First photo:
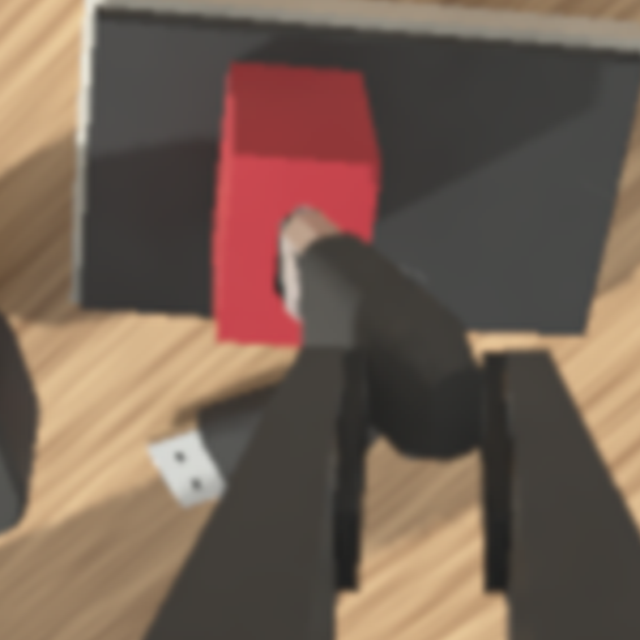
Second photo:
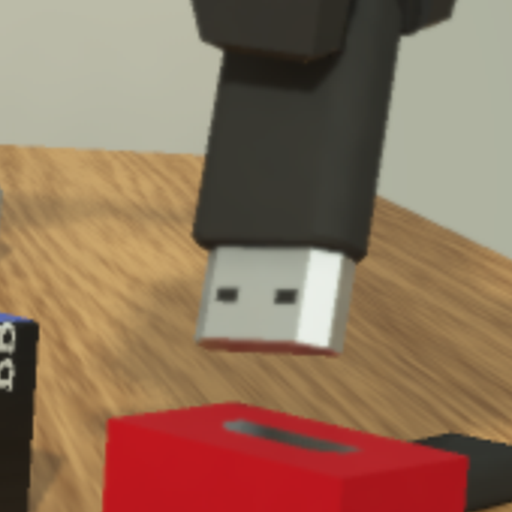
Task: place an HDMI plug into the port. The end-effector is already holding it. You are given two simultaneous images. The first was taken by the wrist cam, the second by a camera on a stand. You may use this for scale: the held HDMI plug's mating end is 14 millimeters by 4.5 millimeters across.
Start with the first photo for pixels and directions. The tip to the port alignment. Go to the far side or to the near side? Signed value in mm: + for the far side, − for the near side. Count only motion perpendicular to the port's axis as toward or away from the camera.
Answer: 3.3
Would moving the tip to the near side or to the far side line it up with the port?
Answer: Far side
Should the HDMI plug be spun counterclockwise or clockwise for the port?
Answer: Clockwise
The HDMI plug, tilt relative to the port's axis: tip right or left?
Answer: Left
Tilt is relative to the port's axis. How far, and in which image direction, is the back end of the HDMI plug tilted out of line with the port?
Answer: 21° to the right
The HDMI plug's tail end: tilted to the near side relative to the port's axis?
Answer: Yes
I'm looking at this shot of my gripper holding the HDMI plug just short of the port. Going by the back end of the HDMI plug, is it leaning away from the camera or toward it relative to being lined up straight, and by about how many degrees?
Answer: Toward the camera, 6°
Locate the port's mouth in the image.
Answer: (295, 257)
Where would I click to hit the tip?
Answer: (300, 266)
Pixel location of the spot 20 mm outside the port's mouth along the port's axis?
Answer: (305, 351)
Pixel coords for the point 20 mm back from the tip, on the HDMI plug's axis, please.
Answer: (375, 337)
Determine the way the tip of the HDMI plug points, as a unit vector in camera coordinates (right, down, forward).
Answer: [-0.47, -0.23, 0.85]
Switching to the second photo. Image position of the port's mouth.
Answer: (284, 437)
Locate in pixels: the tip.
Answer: (261, 348)
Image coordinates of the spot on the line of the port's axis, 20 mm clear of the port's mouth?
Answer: (301, 216)
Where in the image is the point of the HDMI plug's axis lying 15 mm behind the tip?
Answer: (287, 189)
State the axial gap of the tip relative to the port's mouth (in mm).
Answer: 7.6
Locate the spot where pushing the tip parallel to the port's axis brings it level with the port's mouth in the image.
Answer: (255, 430)
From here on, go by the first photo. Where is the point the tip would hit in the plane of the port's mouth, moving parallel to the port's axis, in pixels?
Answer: (297, 234)
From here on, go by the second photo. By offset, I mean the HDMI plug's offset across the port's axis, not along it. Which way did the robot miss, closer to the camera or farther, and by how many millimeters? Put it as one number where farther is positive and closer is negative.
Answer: +2.0 mm
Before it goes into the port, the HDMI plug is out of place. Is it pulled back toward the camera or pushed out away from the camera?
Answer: Pushed out
